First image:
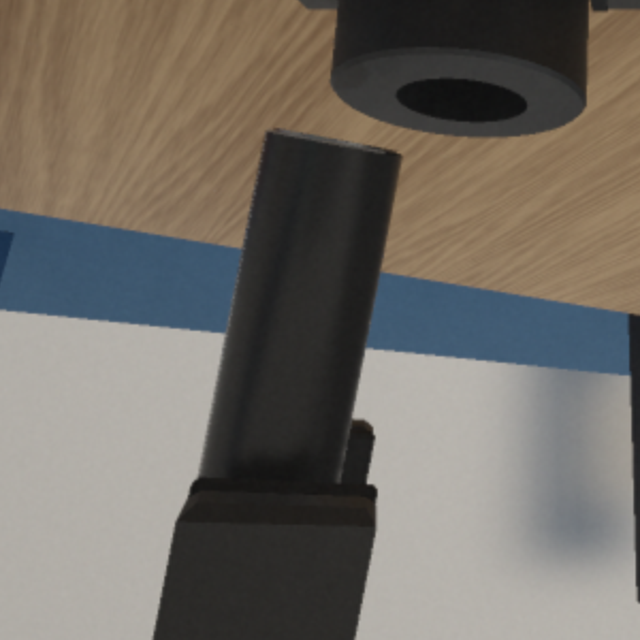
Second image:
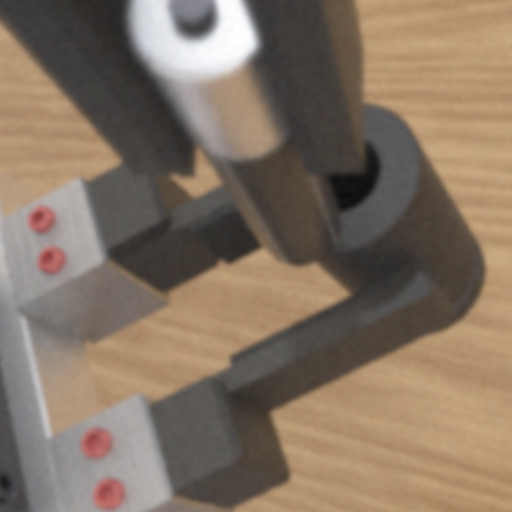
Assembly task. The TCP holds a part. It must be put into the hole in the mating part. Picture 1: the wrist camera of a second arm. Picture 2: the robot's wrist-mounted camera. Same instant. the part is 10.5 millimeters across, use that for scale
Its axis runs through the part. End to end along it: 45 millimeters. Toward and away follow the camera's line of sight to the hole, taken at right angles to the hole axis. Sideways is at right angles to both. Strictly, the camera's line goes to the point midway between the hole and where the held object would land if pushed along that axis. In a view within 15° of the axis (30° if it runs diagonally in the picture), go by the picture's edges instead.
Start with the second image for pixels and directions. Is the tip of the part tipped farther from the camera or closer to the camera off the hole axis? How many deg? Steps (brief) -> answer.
If it were straight, the part would be seen about 37° from end-on
It's seen about 23° from end-on
Its rear end leans 37 - 23 = 14° closer to the camera, so its tip points farther from the camera
So: 14° farther
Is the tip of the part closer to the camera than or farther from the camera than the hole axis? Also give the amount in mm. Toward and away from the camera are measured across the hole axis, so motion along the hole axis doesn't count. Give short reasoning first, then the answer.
The second image: tip at (300, 227), hole at (341, 174)
The first image: tip at (337, 139), hole at (462, 102)
Let g be the gap along the axis, d the offset away from the second image's camera, and s the offset to the right in the second image
s ≈ -8.6 mm
In the second image it looks -1.8 mm out along the axis: 0.61 g + 0.79 d + 0.05 s = -1.8
In the first image it looks 3.9 mm out along the axis: 0.94 g - 0.18 d + 0.28 s = 3.9
Solving: g = 5.6 mm, d = -6.0 mm
So: 6.0 mm closer
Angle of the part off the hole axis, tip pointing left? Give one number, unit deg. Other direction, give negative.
9
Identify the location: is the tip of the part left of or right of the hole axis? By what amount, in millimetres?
8.6 mm left
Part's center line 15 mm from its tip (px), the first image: (301, 321)
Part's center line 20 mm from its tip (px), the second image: (266, 157)
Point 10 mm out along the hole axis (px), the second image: (309, 134)
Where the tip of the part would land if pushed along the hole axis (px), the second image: (319, 245)
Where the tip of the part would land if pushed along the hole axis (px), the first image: (343, 75)
